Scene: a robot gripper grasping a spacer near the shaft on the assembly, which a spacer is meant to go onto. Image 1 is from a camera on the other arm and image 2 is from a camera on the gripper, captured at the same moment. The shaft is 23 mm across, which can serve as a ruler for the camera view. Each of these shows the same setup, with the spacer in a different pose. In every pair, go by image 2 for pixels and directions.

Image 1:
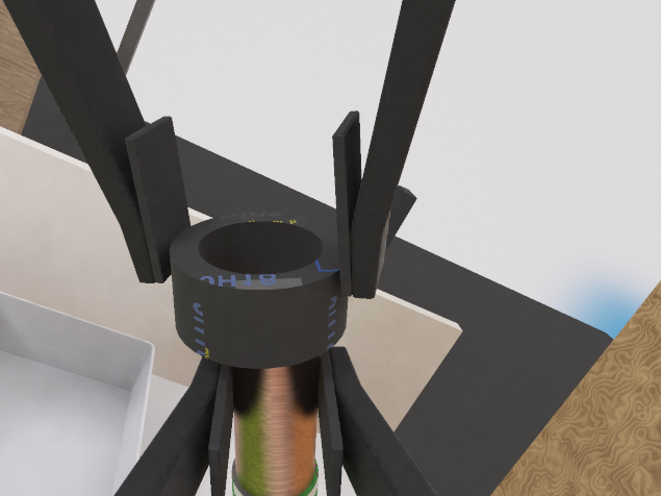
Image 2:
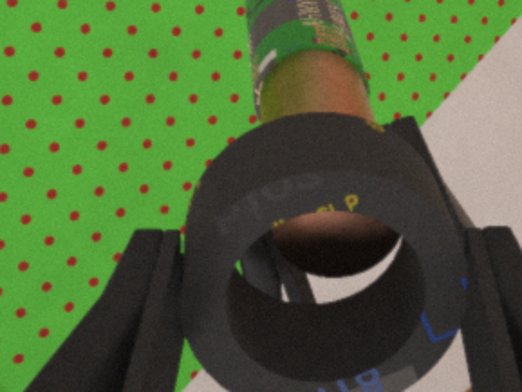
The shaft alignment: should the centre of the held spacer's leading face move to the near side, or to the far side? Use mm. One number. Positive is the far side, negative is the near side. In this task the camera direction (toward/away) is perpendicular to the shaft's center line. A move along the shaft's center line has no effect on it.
2.0
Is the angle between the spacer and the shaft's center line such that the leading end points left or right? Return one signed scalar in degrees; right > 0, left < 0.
0
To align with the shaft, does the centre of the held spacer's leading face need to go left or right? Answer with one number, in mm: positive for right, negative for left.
4.1
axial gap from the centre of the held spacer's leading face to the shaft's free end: 3.0 mm

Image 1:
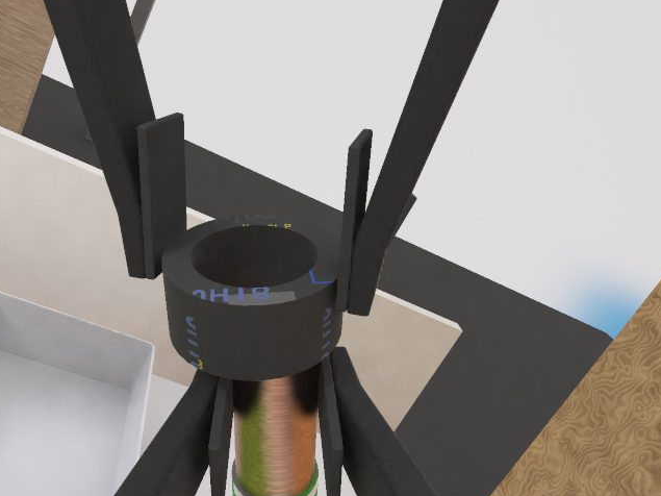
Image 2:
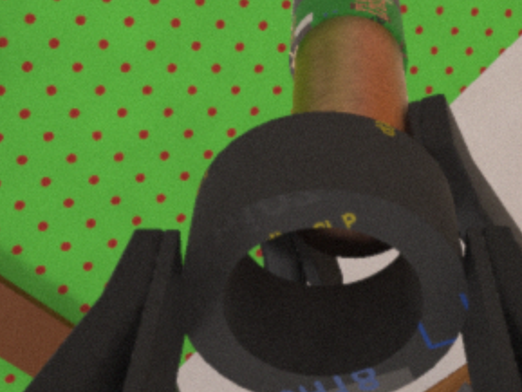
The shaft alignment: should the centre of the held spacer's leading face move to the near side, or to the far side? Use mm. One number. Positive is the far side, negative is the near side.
-0.5
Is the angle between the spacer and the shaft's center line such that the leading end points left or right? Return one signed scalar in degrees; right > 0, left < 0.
0
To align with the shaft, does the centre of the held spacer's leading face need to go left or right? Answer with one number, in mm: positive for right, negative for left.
5.2
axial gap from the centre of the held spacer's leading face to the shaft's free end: 2.3 mm

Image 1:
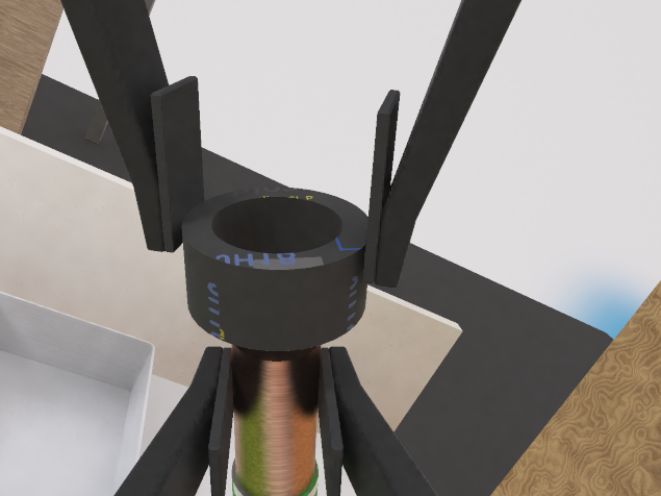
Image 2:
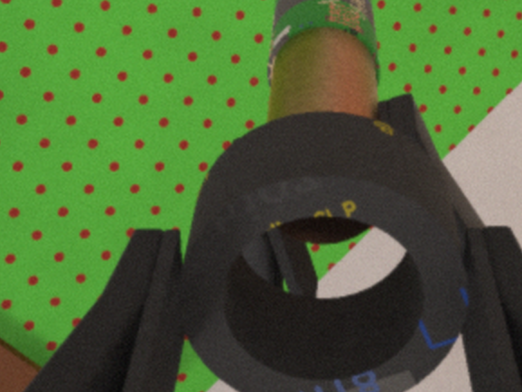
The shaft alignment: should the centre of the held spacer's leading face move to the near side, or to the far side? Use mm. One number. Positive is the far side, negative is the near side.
0.0
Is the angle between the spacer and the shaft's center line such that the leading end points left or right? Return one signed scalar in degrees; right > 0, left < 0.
0
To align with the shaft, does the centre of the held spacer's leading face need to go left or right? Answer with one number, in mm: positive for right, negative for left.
0.0
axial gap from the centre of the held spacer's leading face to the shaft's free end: 10.8 mm

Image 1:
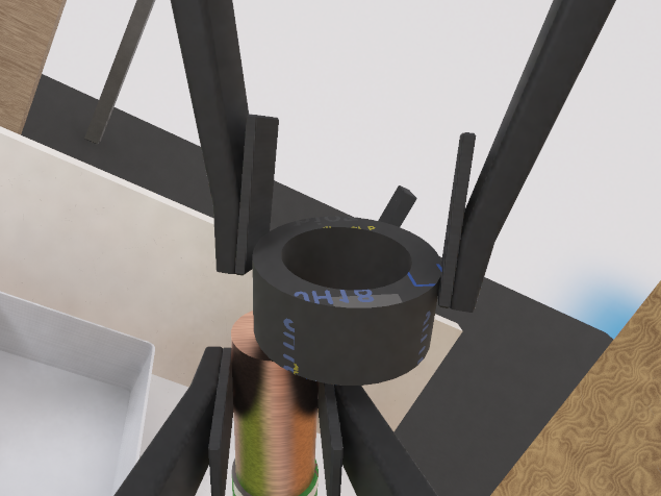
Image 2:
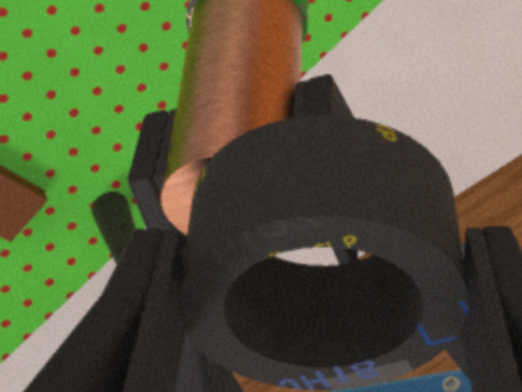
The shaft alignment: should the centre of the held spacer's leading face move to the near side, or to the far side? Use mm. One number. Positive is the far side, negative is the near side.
3.4
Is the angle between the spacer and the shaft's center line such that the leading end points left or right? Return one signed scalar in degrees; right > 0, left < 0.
0
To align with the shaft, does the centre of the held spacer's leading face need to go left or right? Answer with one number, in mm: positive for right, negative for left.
-15.8
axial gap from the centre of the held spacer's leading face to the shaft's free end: 3.4 mm

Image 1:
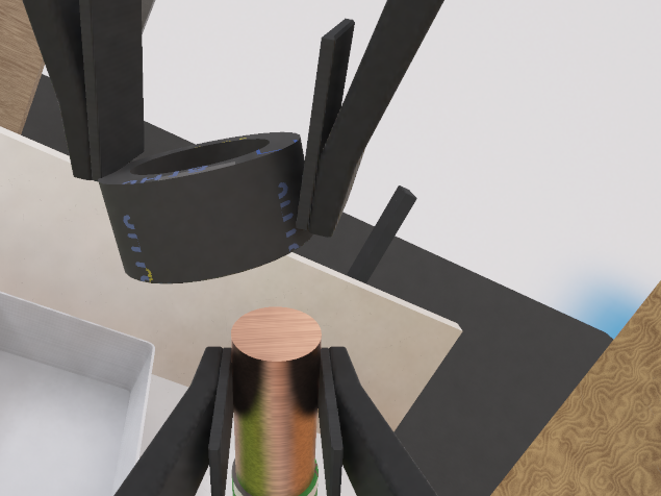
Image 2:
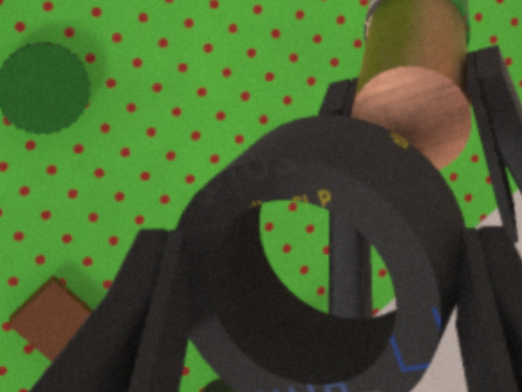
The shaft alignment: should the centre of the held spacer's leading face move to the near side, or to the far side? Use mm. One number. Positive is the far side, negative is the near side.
-9.4
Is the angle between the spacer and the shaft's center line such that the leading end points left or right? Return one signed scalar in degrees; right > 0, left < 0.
14
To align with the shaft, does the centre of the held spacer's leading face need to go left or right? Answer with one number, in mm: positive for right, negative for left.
9.7
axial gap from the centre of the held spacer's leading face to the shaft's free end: 28.0 mm
